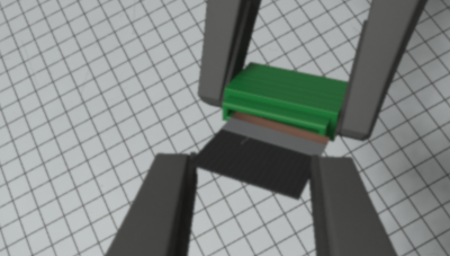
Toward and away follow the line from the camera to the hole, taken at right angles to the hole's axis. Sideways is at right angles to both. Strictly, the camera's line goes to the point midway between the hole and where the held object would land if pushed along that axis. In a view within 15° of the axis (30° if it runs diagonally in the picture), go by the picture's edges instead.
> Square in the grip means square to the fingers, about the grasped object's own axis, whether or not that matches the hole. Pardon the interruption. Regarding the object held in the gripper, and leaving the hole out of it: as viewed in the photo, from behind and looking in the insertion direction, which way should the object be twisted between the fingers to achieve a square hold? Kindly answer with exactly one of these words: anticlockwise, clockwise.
anticlockwise
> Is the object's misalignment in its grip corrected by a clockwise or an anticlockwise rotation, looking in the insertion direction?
Anticlockwise
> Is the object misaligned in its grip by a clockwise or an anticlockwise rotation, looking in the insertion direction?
Clockwise
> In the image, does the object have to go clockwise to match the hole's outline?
No.
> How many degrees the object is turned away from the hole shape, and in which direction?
3.7° clockwise
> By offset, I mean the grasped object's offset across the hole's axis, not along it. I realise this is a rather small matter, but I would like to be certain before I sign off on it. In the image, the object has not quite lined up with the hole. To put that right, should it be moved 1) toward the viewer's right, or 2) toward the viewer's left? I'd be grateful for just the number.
2
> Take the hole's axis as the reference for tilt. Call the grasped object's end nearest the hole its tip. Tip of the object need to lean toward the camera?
Yes
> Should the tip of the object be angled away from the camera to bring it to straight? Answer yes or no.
no
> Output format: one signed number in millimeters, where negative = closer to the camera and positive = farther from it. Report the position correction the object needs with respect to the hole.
5.0
